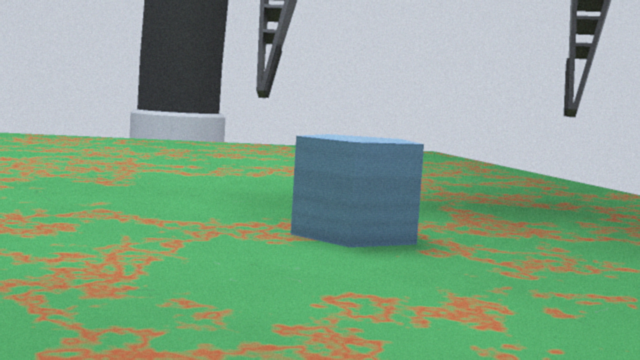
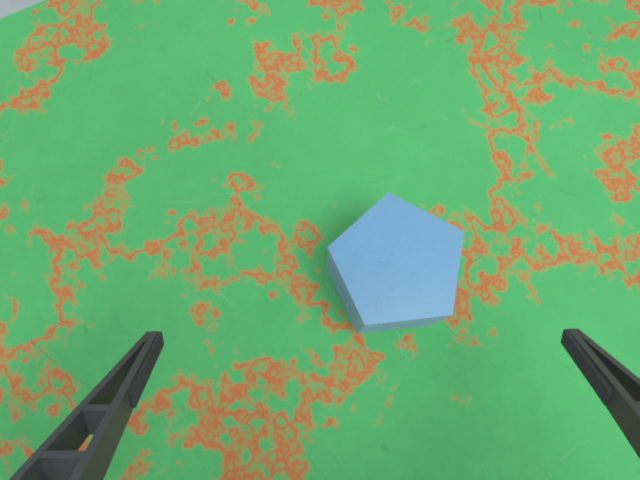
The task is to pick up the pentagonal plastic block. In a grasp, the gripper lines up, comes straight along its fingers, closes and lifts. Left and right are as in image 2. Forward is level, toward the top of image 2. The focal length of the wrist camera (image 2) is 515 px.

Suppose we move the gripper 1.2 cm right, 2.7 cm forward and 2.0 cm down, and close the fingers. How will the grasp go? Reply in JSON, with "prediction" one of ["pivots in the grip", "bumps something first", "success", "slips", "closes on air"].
{"prediction": "success"}
